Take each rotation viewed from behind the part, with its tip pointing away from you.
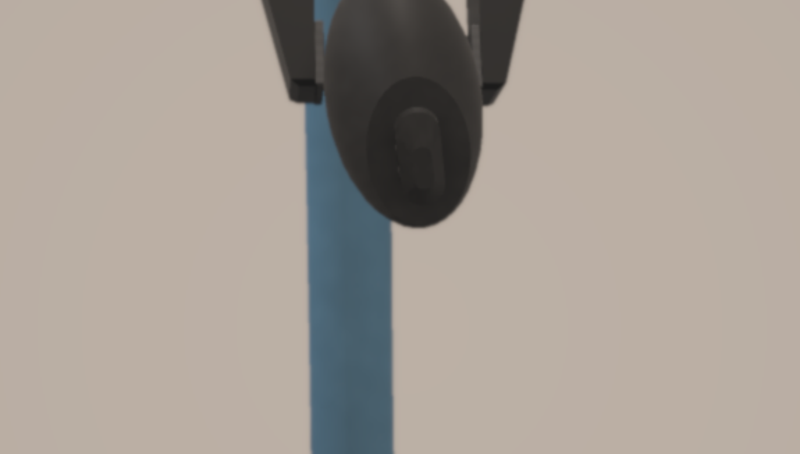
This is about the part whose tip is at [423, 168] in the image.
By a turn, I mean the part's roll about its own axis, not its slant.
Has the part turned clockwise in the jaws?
yes
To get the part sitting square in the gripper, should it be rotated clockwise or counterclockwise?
counterclockwise
